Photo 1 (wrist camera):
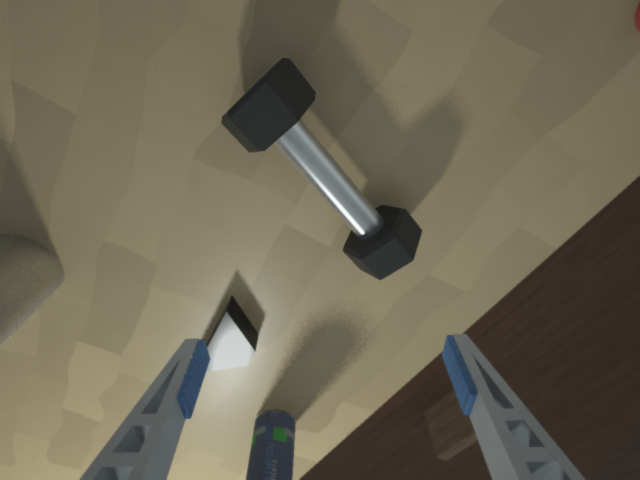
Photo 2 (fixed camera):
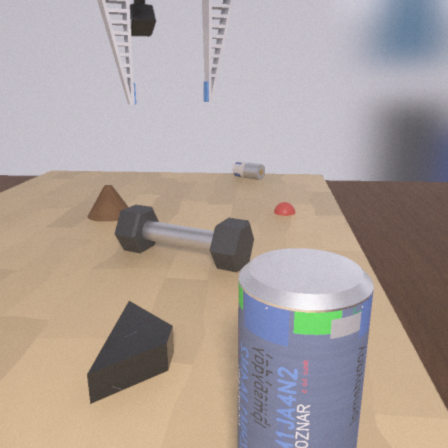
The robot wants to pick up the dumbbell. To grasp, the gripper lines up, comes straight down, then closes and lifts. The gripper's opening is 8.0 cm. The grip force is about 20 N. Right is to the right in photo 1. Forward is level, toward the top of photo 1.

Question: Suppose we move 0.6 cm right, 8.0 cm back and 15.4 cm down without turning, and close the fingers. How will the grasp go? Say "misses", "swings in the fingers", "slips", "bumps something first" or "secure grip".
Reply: bumps something first
